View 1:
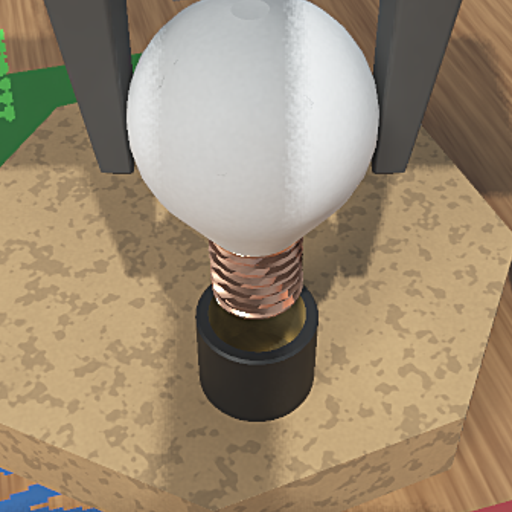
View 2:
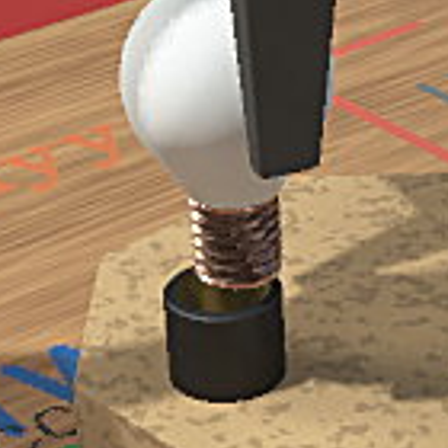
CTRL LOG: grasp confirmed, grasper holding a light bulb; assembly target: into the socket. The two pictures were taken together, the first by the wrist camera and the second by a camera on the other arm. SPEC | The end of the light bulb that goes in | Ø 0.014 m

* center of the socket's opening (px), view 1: (257, 312)
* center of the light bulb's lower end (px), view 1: (256, 286)
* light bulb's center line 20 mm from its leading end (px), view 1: (254, 188)
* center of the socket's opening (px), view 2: (222, 288)
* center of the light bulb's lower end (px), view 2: (239, 269)
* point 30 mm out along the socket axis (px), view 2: (211, 112)
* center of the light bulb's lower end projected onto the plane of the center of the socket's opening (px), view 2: (239, 284)
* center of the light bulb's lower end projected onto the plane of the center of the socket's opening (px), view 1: (256, 297)
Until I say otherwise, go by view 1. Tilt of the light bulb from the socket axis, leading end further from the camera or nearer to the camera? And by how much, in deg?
0.3 degrees nearer
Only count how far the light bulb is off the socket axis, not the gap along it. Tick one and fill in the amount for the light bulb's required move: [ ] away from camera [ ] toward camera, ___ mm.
Toward camera, 3 mm
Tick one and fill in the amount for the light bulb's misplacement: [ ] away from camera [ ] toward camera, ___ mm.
Away from camera, 3 mm
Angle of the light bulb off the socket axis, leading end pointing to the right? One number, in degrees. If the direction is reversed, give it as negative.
1.1
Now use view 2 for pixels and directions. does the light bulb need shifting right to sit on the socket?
no
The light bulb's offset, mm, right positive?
3 mm
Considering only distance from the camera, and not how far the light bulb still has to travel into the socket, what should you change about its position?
Move it closer to the camera
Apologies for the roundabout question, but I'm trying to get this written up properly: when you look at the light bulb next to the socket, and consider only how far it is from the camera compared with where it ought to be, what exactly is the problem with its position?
It's too far from the camera
